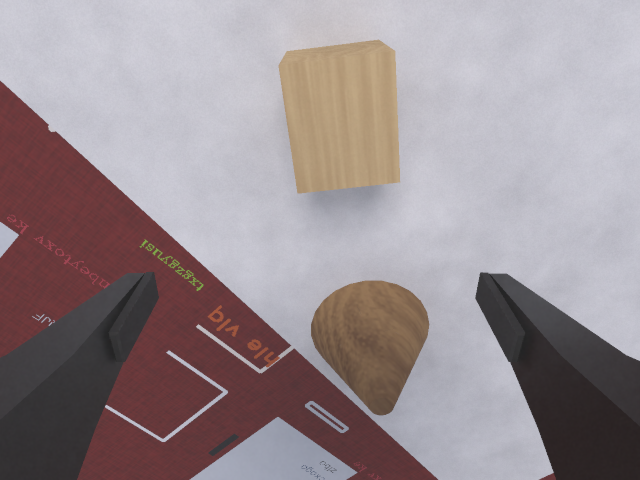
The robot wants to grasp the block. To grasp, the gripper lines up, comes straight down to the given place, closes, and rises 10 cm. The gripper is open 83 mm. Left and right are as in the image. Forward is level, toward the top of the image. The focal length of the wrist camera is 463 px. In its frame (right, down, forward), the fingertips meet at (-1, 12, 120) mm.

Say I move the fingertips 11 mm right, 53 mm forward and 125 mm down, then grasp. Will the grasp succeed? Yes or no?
No

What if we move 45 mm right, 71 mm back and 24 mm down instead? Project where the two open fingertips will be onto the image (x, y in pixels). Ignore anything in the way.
(327, 407) and (547, 407)

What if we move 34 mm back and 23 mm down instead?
(194, 332) and (440, 332)

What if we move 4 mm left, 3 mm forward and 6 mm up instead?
(130, 288) and (469, 289)

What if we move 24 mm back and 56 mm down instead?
(211, 255) and (423, 256)

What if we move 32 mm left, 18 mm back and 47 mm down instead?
(118, 254) and (344, 254)

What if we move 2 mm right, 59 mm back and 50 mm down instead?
(221, 337) and (421, 337)
